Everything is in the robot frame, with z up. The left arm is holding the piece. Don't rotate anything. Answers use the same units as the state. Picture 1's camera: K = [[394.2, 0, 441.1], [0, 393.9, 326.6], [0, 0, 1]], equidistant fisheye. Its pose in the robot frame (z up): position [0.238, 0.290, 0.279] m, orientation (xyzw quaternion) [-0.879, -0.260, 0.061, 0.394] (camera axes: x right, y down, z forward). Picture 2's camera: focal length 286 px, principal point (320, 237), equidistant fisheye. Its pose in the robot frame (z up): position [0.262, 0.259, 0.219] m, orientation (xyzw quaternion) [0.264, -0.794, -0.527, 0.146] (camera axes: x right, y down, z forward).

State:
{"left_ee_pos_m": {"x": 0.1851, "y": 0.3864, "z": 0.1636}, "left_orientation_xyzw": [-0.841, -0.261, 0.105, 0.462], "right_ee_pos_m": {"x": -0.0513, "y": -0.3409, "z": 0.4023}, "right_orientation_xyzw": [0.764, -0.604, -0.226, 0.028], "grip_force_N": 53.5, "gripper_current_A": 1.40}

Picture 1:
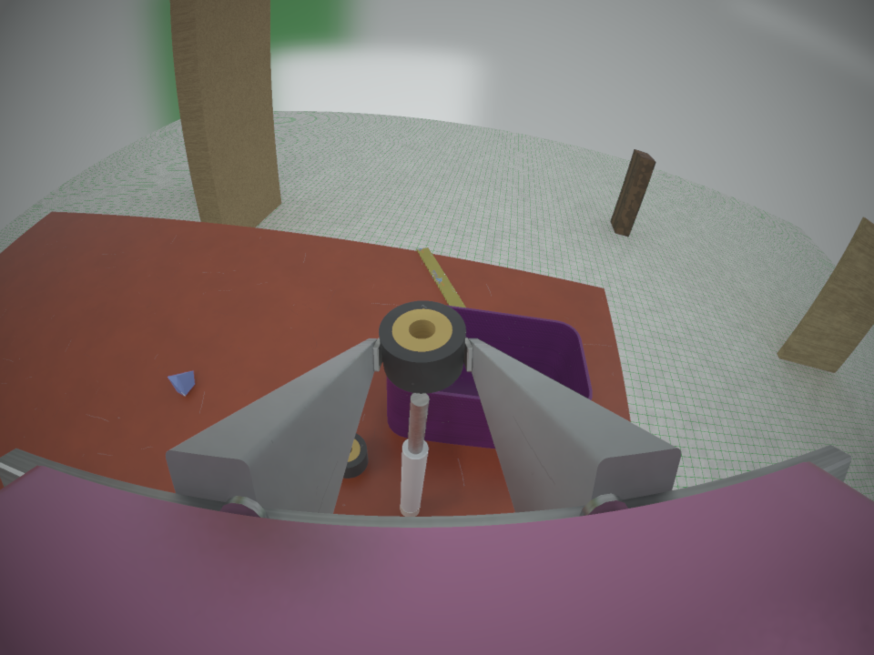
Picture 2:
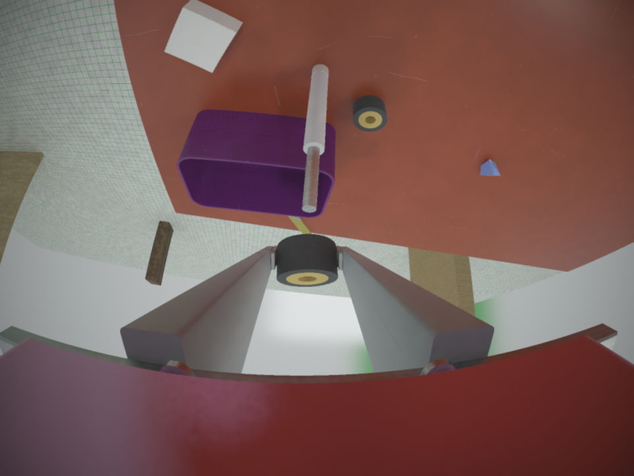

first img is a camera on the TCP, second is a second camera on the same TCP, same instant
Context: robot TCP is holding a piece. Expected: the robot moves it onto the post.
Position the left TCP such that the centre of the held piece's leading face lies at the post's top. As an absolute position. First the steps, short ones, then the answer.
Now at {"x": 0.1851, "y": 0.3864, "z": 0.1636}
Move by {"x": 0.0011, "y": -0.0019, "z": -0.0216}
x: 0.1851 + 0.0011 = 0.1862
y: 0.3864 - 0.0019 = 0.3845
z: 0.1636 - 0.0216 = 0.1420
Answer: {"x": 0.1862, "y": 0.3845, "z": 0.1420}
